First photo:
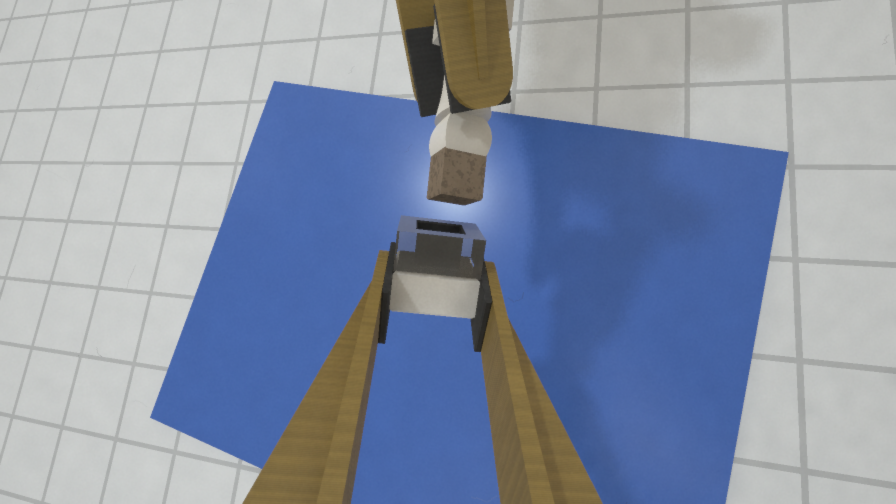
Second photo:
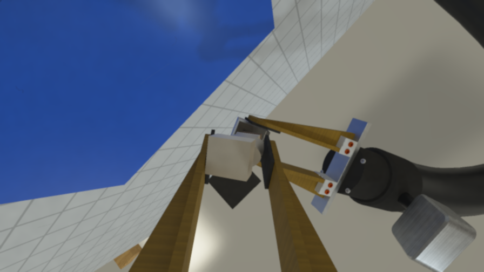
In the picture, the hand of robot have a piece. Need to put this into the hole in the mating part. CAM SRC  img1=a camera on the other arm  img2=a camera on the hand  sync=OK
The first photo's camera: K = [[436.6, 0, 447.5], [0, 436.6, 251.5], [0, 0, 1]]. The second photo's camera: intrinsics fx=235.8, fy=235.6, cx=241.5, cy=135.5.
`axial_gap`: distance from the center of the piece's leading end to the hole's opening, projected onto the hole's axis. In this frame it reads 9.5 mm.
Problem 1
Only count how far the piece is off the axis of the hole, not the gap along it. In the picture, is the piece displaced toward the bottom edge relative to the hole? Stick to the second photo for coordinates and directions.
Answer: No
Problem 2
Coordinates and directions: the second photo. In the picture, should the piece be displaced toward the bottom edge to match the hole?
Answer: Yes
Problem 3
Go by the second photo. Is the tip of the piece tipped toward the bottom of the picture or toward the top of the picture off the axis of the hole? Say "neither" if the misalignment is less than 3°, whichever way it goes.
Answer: down
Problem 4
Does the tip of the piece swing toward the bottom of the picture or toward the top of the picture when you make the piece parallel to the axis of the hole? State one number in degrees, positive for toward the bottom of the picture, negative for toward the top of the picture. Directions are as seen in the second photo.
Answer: -6.5
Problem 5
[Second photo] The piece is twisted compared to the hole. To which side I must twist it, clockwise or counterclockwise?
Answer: Clockwise
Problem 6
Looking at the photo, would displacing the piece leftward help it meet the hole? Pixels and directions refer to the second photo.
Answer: Yes
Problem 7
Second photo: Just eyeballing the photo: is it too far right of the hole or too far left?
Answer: It's too far right.
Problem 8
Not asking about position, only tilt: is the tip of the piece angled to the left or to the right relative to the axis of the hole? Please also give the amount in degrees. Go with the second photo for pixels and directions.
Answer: 16.3° right
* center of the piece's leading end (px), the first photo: (453, 200)
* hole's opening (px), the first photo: (440, 226)
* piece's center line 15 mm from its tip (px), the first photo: (458, 155)
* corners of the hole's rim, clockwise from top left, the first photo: (418, 220), (460, 225), (464, 233), (418, 228)
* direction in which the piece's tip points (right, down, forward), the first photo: [-0.10, 0.99, -0.06]
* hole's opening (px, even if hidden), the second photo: (248, 141)
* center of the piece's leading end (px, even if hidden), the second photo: (251, 141)
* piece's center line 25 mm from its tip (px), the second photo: (245, 145)
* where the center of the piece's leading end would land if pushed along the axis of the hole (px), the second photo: (250, 138)
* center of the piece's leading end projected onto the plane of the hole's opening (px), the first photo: (450, 228)
